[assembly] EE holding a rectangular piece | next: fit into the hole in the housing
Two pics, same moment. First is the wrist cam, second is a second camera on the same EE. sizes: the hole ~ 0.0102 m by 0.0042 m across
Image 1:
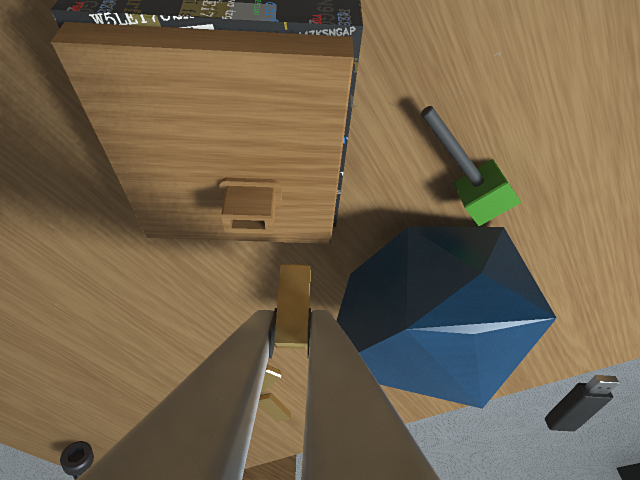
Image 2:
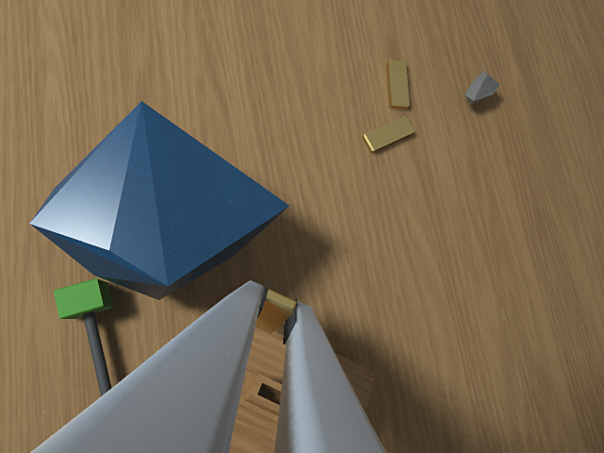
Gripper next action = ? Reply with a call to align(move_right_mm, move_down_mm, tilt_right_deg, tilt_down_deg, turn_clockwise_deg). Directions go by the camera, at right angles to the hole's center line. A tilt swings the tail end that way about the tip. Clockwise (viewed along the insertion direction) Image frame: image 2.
align(5.8, 23.9, -3, 4, 3)
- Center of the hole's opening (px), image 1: (247, 224)
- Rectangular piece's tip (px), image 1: (295, 266)
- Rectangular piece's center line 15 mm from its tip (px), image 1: (293, 308)
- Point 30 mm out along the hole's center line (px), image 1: (235, 317)
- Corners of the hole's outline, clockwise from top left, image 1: (229, 219), (264, 220), (265, 229), (231, 228)
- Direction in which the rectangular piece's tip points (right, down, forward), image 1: [0.02, -0.86, 0.51]
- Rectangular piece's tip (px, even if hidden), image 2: (260, 324)
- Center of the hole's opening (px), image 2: (272, 394)
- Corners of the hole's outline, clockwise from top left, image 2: (262, 382), (287, 394), (283, 406), (257, 394)
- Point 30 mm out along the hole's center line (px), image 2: (296, 389)
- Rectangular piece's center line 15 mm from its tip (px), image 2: (271, 312)
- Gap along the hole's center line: 1.8 mm
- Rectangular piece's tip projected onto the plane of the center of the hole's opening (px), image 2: (259, 325)
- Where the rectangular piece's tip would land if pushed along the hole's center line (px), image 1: (296, 261)
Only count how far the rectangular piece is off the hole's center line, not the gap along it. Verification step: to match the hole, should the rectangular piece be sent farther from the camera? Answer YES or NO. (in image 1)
NO
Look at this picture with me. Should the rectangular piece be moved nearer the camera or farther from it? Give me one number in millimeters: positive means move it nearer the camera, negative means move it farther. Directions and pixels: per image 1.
+18.6 mm
